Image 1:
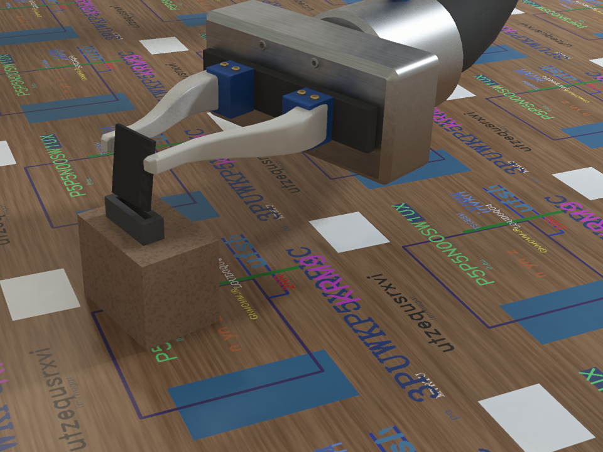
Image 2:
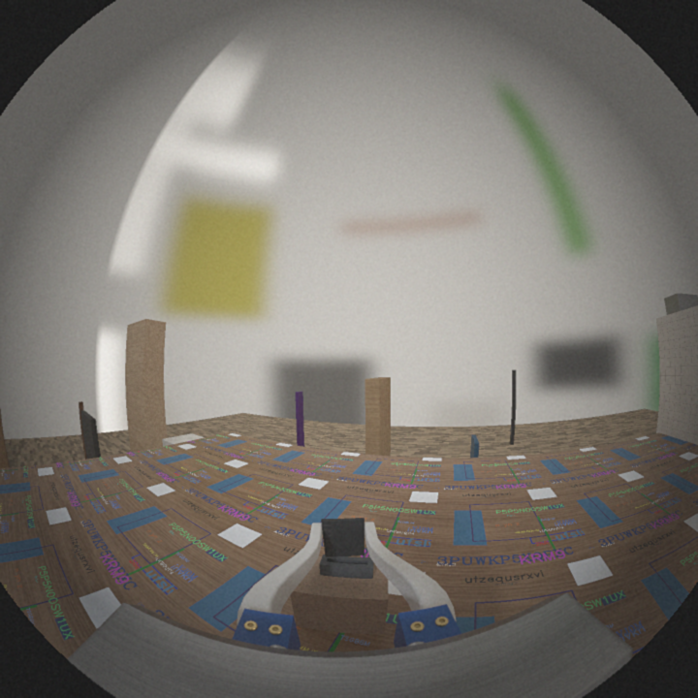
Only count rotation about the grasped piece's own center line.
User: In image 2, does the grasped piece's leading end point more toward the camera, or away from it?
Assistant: Away
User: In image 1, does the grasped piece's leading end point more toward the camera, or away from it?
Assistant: Away
